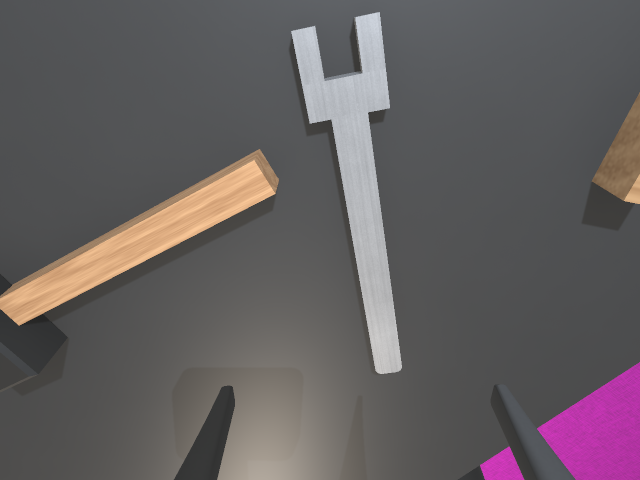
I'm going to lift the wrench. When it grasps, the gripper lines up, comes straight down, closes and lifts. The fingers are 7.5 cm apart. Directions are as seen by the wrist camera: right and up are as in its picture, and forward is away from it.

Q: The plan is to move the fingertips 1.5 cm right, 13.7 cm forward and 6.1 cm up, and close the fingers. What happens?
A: It's held firmly, and lifts cleanly.
